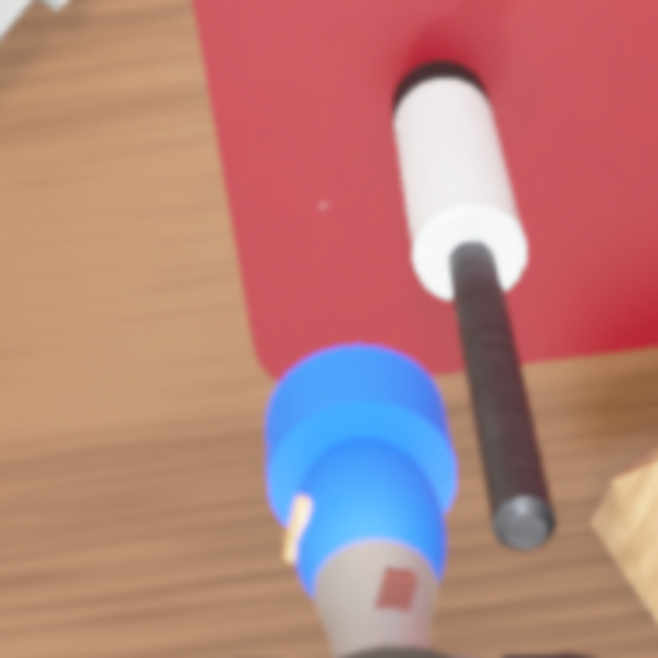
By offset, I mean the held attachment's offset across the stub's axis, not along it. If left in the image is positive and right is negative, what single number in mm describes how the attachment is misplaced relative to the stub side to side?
+14.1 mm

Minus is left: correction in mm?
14.1 mm

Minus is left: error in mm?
-14.1 mm

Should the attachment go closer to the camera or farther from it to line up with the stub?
Farther

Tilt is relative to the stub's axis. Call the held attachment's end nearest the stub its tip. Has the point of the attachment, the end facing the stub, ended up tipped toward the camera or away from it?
Toward the camera

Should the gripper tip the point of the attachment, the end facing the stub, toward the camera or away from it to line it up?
Away from it
